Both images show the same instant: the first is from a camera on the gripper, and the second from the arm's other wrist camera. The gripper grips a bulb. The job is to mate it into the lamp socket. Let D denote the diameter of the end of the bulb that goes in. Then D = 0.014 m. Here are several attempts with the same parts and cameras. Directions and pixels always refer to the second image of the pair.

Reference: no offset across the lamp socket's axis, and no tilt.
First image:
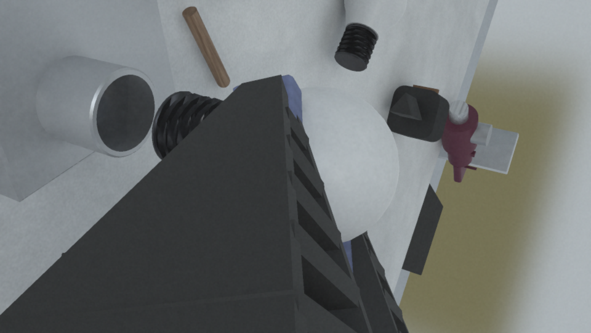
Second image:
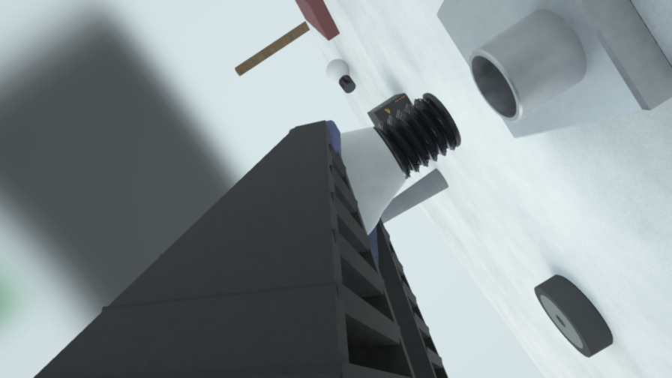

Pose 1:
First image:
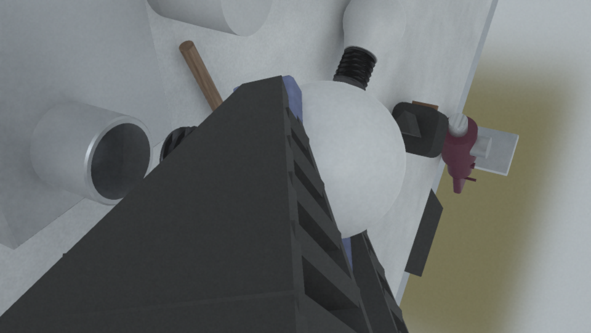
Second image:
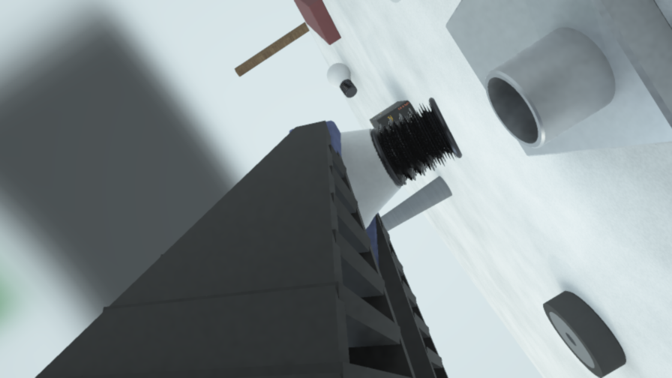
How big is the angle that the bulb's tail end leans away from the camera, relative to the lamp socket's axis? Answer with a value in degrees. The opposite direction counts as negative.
+14
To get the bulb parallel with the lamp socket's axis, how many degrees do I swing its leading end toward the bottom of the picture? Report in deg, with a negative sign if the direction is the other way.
-6
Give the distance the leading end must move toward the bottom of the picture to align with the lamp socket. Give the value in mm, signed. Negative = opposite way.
+4.1
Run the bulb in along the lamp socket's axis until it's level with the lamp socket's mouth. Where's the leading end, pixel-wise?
[499, 93]
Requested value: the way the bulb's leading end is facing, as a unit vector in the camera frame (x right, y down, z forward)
[0.85, -0.43, -0.29]
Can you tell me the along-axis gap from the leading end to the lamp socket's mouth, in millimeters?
11.9 mm

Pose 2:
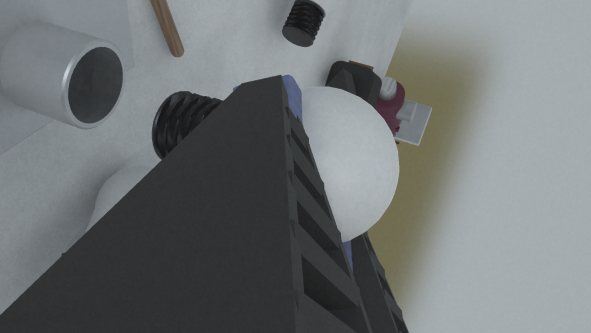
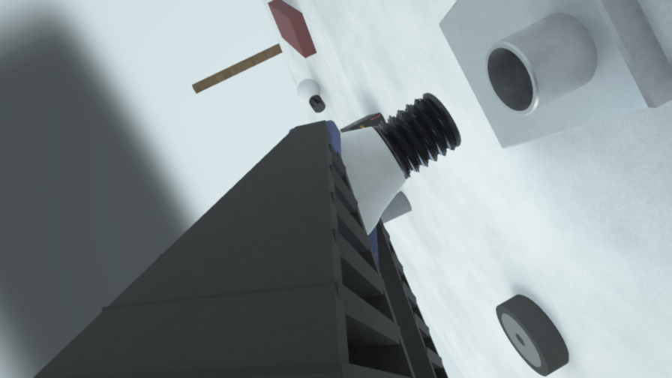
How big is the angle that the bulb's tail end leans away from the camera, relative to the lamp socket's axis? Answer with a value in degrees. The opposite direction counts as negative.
+8
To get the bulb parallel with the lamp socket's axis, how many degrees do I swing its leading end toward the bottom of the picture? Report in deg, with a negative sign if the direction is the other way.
+5
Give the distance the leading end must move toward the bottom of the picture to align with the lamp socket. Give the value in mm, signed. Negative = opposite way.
-1.0
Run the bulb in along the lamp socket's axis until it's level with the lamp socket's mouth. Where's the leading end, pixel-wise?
[516, 81]
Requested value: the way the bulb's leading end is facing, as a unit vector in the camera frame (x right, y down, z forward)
[0.84, -0.54, -0.05]
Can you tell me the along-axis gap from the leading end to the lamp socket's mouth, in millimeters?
18.5 mm

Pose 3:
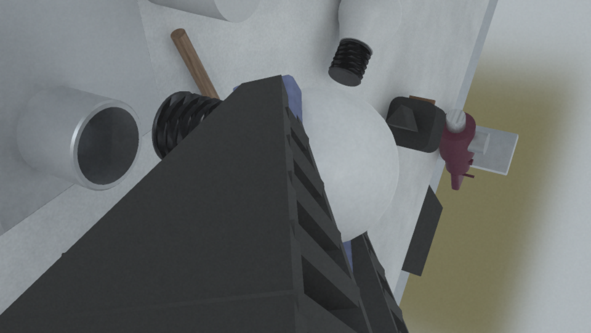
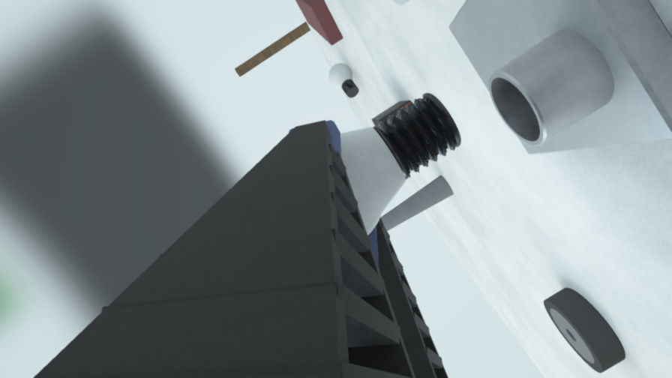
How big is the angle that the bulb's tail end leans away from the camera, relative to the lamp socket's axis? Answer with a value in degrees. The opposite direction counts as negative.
0
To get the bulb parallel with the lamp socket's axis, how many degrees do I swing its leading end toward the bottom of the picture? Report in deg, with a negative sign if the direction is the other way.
0
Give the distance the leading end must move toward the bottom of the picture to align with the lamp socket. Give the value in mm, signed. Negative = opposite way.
+6.3
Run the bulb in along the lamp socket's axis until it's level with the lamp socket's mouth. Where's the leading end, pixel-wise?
[491, 88]
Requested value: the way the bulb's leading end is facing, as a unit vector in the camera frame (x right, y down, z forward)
[0.84, -0.54, -0.05]
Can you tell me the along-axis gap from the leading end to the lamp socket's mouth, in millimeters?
12.0 mm
